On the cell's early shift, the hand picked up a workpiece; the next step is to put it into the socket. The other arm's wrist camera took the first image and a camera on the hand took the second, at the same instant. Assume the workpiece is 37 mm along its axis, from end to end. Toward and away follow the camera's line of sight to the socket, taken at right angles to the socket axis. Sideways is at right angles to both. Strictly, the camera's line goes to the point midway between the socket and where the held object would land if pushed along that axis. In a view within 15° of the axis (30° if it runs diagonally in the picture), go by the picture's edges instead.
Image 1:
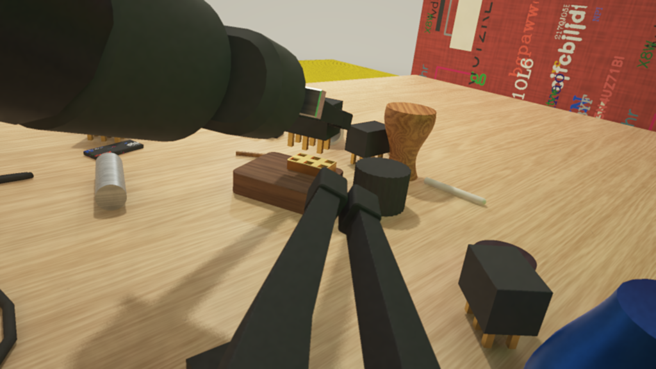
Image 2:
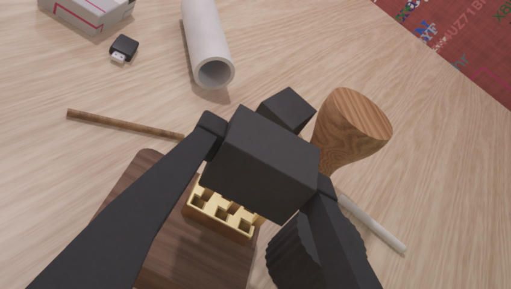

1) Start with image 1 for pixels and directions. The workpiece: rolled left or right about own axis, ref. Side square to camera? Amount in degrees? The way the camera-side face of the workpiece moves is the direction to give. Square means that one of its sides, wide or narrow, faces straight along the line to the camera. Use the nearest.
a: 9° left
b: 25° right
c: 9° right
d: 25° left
d

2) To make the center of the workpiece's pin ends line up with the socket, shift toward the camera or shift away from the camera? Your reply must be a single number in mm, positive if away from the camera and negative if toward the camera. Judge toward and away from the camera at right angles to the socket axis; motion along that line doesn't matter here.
7.0

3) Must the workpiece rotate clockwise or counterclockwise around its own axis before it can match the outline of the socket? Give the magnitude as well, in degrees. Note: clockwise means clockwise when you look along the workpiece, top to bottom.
Clockwise, 1°
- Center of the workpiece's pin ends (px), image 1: [308, 147]
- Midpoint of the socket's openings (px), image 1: [312, 160]
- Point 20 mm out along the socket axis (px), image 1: [314, 135]
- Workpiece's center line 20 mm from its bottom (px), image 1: [310, 121]
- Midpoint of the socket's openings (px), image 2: [225, 204]
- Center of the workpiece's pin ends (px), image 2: [233, 200]
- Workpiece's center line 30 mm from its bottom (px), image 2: [268, 156]
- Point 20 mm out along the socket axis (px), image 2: [245, 178]
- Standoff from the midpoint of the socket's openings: 12.8 mm
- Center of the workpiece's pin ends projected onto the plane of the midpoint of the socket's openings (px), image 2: [221, 216]
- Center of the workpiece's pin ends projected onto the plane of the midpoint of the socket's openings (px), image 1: [307, 163]

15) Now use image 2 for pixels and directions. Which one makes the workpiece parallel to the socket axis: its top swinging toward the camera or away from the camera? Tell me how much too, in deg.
0°

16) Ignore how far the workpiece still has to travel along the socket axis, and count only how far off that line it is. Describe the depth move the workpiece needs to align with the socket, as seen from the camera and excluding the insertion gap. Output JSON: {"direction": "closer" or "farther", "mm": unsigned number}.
{"direction": "farther", "mm": 7.6}

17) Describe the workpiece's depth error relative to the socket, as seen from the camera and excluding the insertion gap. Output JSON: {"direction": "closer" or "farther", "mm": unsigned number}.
{"direction": "closer", "mm": 7.6}
